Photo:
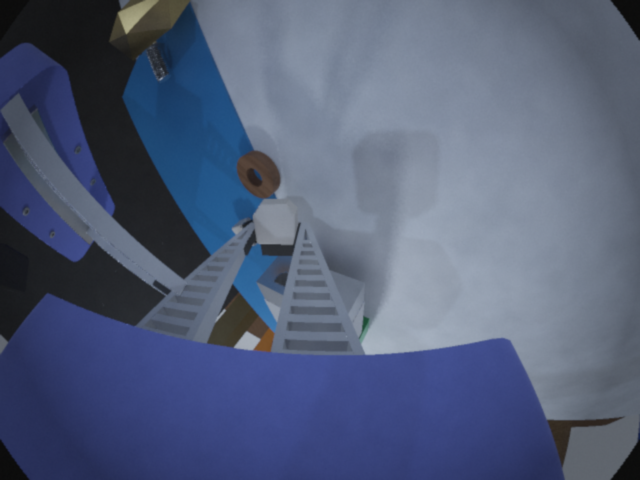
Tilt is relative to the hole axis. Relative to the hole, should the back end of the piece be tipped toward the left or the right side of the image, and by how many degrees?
Toward the left side, 9.5 degrees
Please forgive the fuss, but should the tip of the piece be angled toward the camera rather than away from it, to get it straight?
No
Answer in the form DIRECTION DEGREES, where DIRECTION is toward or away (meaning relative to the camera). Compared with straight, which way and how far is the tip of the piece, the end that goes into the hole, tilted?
toward 10.4
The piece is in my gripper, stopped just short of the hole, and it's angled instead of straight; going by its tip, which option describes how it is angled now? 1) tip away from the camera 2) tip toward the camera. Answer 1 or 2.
2
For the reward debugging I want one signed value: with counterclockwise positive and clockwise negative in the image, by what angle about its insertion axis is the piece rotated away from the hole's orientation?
28.5°
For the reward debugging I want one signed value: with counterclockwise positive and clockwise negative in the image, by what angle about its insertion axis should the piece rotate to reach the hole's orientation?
-28.5°
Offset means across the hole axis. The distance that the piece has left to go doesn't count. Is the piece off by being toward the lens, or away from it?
Away from the lens, 4 mm.
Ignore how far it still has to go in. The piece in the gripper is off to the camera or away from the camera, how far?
Away from the camera, 4 mm.
